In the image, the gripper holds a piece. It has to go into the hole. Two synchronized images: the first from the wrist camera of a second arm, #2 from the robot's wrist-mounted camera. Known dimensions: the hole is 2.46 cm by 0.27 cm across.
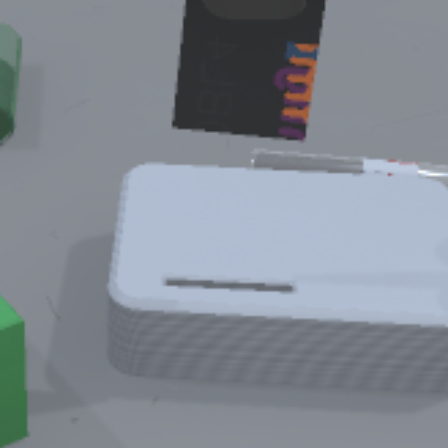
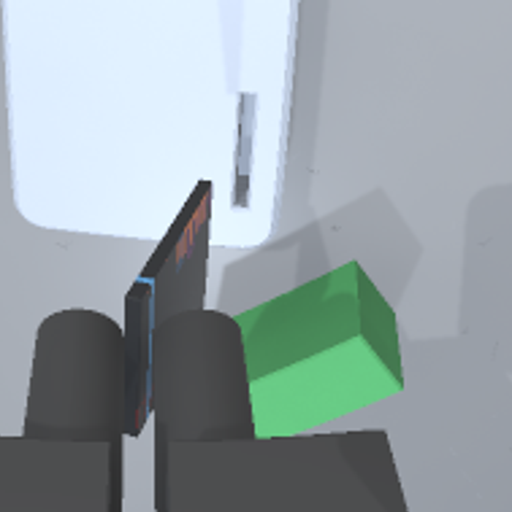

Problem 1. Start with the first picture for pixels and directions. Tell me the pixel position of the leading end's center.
[238, 133]
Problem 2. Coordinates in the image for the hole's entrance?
[229, 283]
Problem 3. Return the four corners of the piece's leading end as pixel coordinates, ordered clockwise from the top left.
[172, 124], [303, 138], [304, 141], [172, 128]
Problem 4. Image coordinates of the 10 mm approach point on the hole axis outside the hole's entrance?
[232, 239]
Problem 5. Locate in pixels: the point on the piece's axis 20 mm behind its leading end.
[252, 24]
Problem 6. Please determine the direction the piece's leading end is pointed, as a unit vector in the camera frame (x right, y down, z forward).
[-0.10, 0.93, 0.35]
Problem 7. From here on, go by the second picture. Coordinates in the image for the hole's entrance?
[244, 154]
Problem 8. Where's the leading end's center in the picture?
[202, 246]
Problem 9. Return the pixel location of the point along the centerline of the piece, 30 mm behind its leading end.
[136, 363]
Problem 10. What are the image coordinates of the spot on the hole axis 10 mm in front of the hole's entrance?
[240, 181]
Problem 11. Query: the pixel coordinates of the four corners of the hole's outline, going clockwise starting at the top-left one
[240, 95], [255, 96], [246, 209], [233, 208]
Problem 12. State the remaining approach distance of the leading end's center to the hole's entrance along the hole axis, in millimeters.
30 mm
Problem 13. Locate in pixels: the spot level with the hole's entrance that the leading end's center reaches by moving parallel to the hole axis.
[219, 154]
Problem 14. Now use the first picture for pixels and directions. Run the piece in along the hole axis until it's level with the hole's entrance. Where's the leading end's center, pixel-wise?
[227, 269]
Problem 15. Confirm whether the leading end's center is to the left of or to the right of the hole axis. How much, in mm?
Left, 1 mm
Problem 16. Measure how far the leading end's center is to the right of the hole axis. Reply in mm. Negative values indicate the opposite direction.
-1
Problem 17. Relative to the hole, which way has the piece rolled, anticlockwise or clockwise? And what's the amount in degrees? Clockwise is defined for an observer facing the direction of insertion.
0°
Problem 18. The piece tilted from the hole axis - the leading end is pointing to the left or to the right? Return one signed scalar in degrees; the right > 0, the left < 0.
-3
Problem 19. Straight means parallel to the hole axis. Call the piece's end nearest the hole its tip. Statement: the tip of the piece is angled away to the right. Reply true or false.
false
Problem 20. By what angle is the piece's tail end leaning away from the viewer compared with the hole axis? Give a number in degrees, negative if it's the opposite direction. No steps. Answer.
10
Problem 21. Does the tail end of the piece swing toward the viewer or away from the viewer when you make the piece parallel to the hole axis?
Toward
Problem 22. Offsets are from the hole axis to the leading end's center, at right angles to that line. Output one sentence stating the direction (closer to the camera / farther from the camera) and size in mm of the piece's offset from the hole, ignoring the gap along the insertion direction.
The piece is 5 mm farther from the camera.
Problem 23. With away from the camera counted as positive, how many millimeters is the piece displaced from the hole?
5 mm
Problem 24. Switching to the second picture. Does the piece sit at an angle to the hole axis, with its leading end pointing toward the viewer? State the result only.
No
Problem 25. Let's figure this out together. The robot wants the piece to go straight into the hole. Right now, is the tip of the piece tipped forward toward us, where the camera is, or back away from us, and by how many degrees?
Back away from us, 2 degrees.
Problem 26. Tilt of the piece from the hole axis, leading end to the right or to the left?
Right
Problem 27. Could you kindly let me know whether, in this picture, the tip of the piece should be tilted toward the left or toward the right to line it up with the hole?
The tip should be tilted toward the left.
